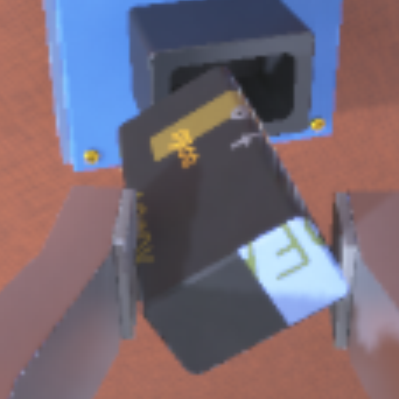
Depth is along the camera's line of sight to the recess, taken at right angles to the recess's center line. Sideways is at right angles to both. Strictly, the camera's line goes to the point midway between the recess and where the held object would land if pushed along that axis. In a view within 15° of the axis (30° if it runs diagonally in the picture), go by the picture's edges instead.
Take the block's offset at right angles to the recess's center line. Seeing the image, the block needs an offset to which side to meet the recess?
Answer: The right
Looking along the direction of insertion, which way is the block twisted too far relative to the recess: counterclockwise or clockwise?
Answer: counterclockwise
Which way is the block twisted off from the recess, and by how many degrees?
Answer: Counterclockwise, 28°
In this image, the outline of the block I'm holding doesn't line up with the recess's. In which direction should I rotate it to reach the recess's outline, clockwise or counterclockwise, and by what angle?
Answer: Clockwise, 28°.
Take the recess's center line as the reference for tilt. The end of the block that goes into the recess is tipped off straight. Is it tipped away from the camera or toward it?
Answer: away
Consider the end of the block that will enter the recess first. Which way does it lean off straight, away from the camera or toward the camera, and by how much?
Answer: Away from the camera, 8°
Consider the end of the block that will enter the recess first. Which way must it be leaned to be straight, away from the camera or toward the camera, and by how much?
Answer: Toward the camera, 8°
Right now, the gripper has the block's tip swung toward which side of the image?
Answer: Right
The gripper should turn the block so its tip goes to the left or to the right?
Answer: So the tip goes to the left.
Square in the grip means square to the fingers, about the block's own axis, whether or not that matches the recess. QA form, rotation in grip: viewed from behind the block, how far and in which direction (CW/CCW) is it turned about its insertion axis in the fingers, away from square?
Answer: 30° CCW
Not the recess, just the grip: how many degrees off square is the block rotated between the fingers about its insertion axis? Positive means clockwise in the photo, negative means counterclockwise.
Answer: -30°
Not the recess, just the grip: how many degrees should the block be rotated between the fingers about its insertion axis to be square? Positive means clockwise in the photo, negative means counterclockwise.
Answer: 30°
